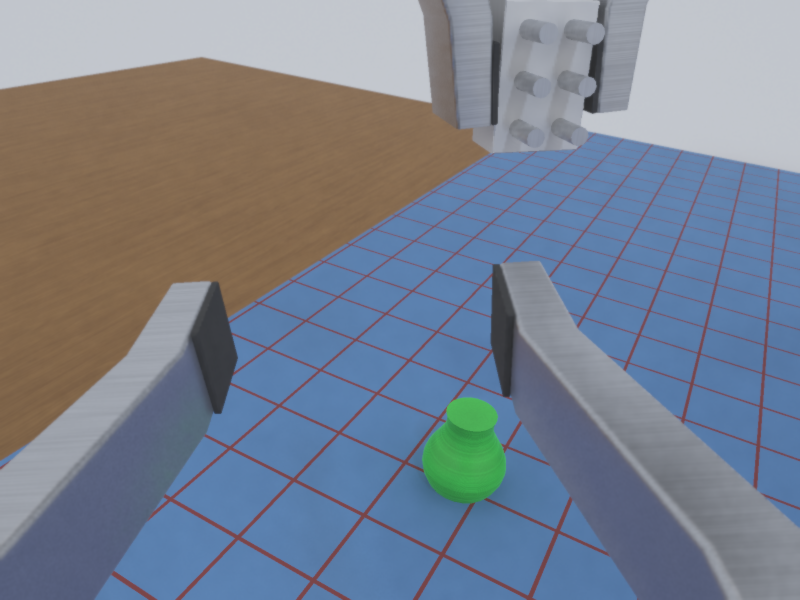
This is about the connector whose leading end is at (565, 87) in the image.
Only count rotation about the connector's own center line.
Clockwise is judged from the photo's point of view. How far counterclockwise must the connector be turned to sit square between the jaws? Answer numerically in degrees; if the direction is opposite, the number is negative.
4
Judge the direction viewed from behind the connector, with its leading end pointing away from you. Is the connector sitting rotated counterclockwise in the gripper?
Yes
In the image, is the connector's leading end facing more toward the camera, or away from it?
Toward
